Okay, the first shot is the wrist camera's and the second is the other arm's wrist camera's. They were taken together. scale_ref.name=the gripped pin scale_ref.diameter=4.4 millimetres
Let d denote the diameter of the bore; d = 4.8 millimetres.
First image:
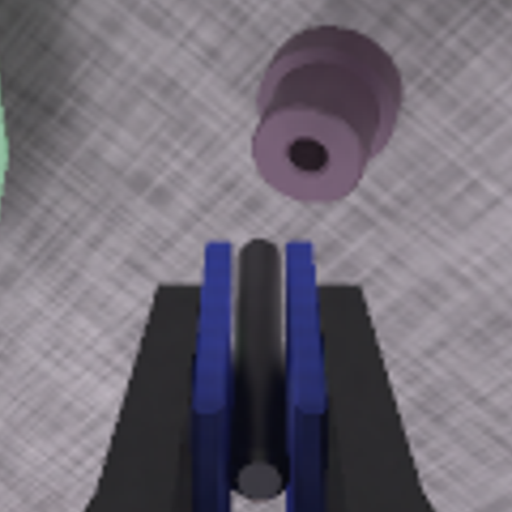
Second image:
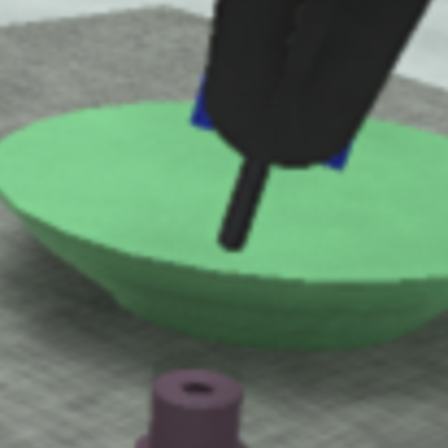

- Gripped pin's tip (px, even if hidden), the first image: (259, 256)
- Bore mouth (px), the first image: (306, 157)
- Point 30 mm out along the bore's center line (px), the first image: (239, 327)
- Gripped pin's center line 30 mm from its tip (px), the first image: (259, 434)
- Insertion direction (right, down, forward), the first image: [0.25, -0.48, 0.84]
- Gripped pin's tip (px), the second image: (229, 246)
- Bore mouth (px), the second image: (197, 386)
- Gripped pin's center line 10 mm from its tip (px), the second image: (248, 190)
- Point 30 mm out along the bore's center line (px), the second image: (212, 196)
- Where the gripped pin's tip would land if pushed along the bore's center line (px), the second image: (218, 389)
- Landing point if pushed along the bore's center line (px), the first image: (308, 135)

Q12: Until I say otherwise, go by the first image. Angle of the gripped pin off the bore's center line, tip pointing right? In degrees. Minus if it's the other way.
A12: -9.9

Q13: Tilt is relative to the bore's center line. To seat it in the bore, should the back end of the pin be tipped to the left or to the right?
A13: left

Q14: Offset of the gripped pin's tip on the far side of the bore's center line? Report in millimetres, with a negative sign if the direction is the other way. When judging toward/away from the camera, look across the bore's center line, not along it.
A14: -3

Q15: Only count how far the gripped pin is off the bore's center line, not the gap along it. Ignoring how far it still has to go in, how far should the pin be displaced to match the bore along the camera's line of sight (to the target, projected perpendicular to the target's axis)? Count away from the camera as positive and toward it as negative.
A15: +3 mm

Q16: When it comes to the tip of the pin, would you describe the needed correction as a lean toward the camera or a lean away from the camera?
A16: Toward

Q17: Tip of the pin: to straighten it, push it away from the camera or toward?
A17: Toward
